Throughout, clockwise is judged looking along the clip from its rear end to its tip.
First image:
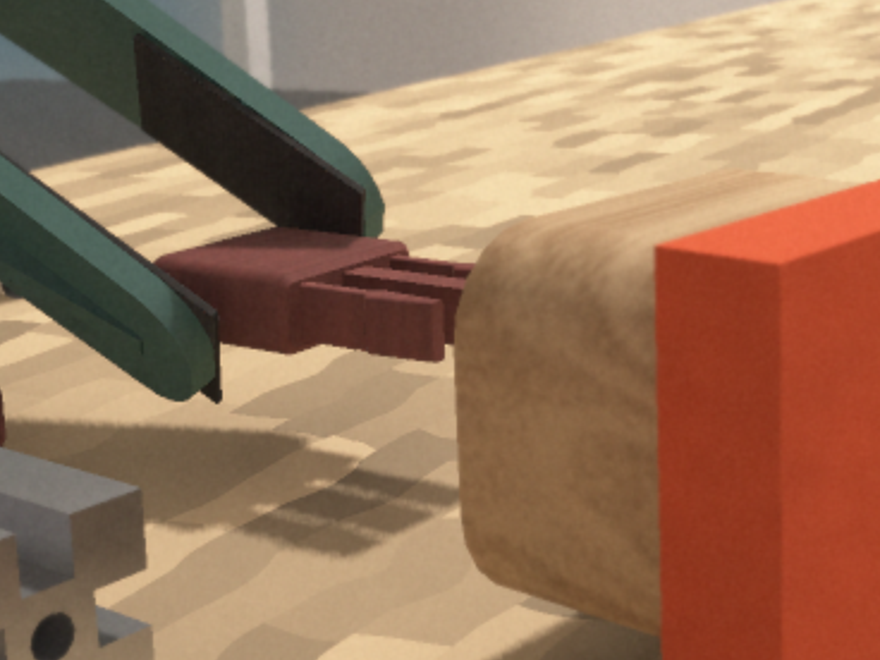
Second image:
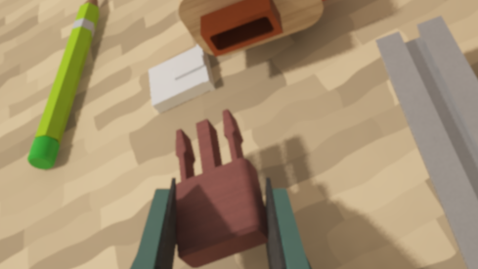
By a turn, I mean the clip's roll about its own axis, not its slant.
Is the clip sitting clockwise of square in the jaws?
no
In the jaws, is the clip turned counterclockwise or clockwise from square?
counterclockwise
